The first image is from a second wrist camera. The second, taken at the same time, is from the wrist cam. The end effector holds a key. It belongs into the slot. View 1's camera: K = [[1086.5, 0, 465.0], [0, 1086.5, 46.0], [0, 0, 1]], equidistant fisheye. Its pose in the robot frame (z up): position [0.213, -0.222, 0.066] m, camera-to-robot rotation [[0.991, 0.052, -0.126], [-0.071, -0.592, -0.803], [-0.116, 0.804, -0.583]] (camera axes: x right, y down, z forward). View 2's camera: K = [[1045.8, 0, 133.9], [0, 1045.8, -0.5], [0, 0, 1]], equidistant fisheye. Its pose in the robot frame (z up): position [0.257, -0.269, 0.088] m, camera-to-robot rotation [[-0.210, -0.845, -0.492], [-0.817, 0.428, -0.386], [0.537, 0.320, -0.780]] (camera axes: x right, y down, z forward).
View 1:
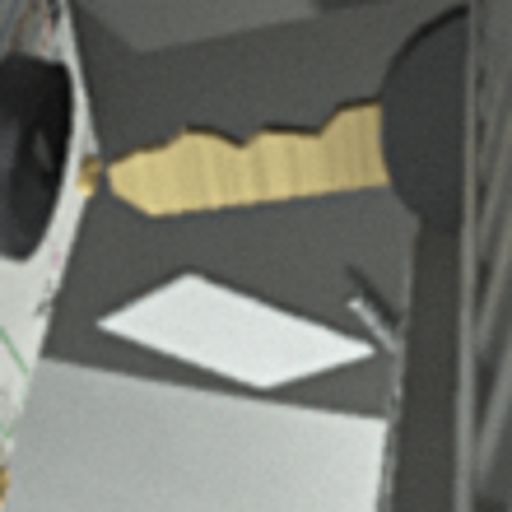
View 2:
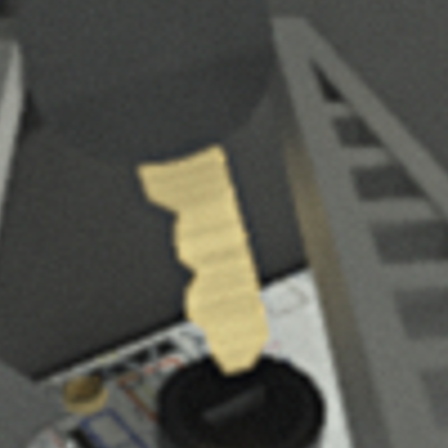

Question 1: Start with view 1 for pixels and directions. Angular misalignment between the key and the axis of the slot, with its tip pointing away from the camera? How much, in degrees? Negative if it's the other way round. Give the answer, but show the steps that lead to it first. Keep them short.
If it were straight, the key would be seen about 78° from end-on
It's seen about 79° from end-on
Its back end leans 79 - 78 = 1° away from the camera, so its tip points toward the camera
Final answer: -1

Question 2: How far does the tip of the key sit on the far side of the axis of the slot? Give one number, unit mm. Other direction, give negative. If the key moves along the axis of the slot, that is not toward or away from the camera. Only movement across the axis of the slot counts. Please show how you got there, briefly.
View 1: tip at [112, 174], slot at [43, 162]
View 2: tip at [237, 363], slot at [241, 406]
Let g be the gap along the axis, d the offset away from view 1's camera, and s the offset downward in view 1
s ≈ -0.4 mm
In view 1 it looks 6.5 mm out along the axis: 0.96 g + 0.28 d = 6.5
In view 2 it looks 4.6 mm out along the axis: 0.72 g + 0.64 d - 0.29 s = 4.6
Solving: g = 7.0 mm, d = -0.9 mm
Final answer: -0.9

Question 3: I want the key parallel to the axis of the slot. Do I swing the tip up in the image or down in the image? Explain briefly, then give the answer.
Tip at [112, 174]
30 mm back along its center line: [435, 131]
If it were straight, that would be at [433, 240]
The difference has a component of 107.6 px up in the image
At about 10.92 px/mm, that's 107.6 / 10.92 = 9.9 mm
Its back end leans asin(9.9 / 30) = 19° that way, so its tip points down in the image
Final answer: Up

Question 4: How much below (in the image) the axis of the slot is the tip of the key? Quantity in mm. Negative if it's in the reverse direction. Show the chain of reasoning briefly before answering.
Tip at [112, 174], slot at [43, 162]
Gap along the axis ≈ 7.0 mm
Pushed straight in, it lands at [41, 157]
Its miss has a component of 4.2 px up in the image
Scale that way ≈ 10.75 px/mm
Offset = 4.2 / 10.75 = 0.4 mm
Final answer: -0.4

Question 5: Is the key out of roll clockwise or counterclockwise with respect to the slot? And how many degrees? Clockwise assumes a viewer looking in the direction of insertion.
32° clockwise

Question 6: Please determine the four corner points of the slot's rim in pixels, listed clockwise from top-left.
[40, 128], [53, 172], [46, 194], [31, 151]

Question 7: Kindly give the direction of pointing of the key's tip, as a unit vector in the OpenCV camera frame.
[-0.98, 0.13, -0.15]

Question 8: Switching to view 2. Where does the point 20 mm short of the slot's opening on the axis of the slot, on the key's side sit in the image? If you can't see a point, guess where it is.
[252, 264]

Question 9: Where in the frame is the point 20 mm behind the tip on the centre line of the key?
[190, 198]

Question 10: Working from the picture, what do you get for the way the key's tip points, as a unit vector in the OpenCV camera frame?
[0.27, 0.94, 0.19]

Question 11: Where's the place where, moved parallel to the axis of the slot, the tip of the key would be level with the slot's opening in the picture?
[234, 409]
